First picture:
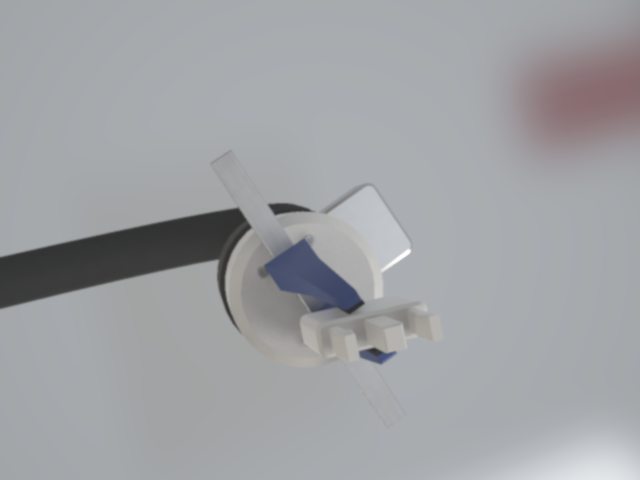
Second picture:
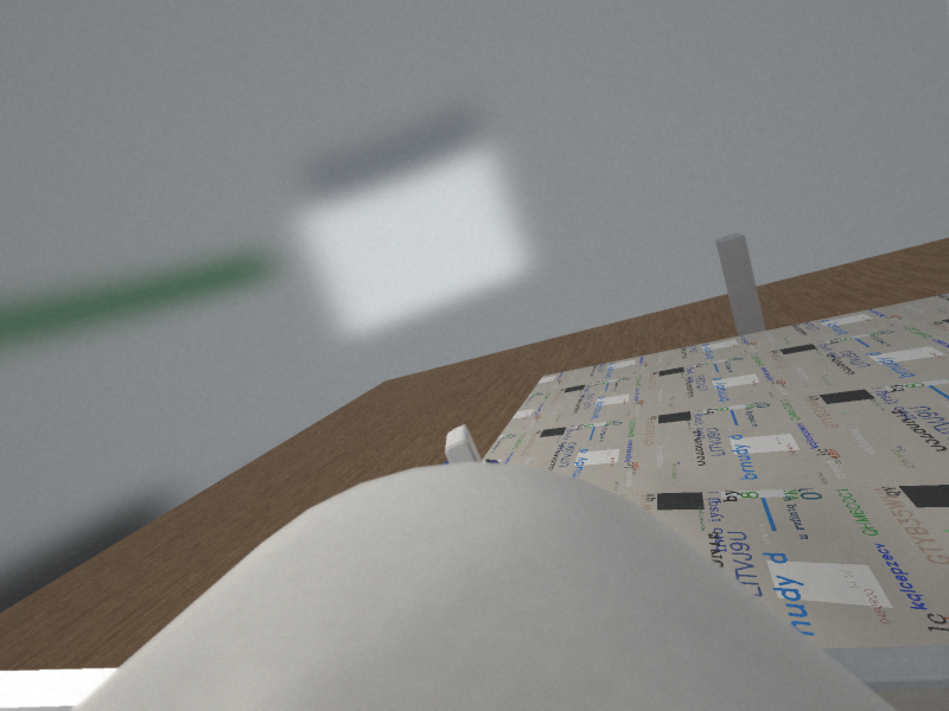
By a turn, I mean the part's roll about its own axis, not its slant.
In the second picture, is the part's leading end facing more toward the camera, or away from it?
Away
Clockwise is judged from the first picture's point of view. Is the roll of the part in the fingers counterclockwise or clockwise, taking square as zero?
Clockwise
